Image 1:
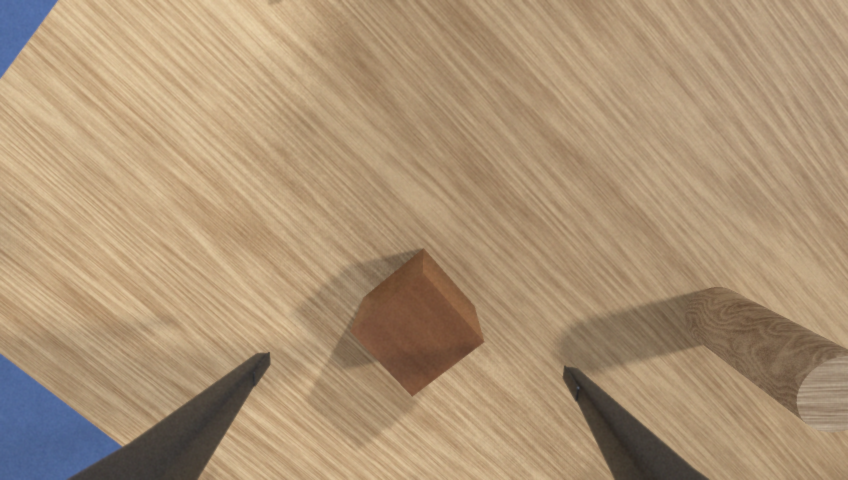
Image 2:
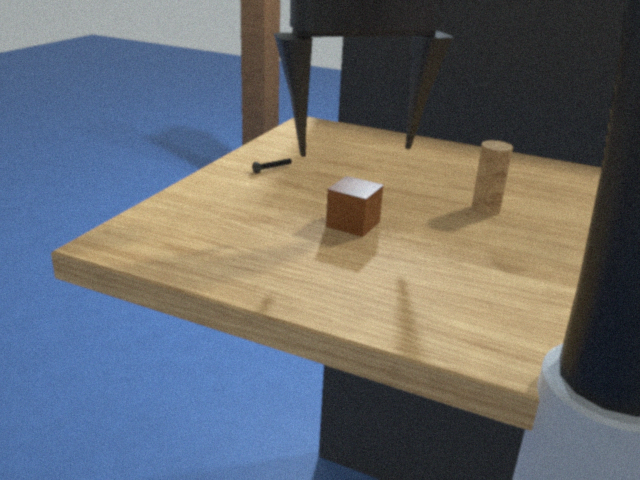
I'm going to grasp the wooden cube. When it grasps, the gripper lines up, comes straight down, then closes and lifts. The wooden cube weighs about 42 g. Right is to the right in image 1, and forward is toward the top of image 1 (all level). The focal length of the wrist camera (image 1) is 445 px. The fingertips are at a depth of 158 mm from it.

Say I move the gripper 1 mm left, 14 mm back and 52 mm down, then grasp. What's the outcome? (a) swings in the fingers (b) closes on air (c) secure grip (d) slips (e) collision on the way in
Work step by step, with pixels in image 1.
Open fingertips: [307, 332] and [526, 342]
Their height above the table: 23 mm
Way in: clear.
The fingers overlap it by 18 mm from their tips.
They meet a corner or a slope.
That's too steep for friction to hold.
Answer: d
